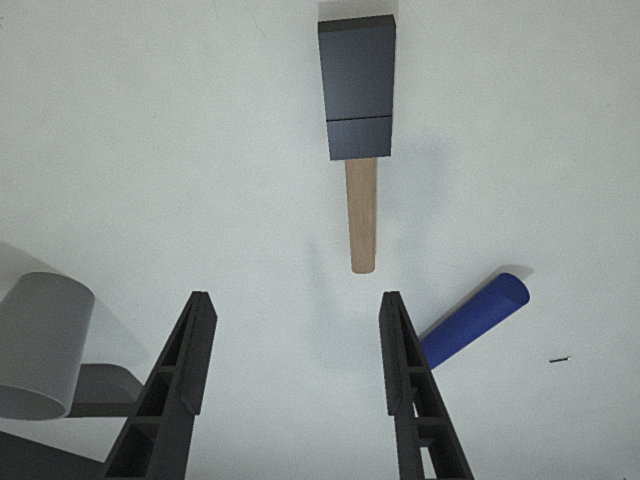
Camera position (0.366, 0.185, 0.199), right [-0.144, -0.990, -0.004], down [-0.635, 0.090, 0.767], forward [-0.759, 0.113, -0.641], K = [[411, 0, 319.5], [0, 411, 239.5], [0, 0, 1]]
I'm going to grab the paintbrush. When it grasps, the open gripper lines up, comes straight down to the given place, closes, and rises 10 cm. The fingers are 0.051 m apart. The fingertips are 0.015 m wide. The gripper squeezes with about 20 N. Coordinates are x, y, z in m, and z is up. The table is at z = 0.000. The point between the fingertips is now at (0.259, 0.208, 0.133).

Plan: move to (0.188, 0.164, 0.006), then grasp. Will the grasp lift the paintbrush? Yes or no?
No

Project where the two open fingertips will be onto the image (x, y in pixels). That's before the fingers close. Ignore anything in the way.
(355, 180) and (437, 180)
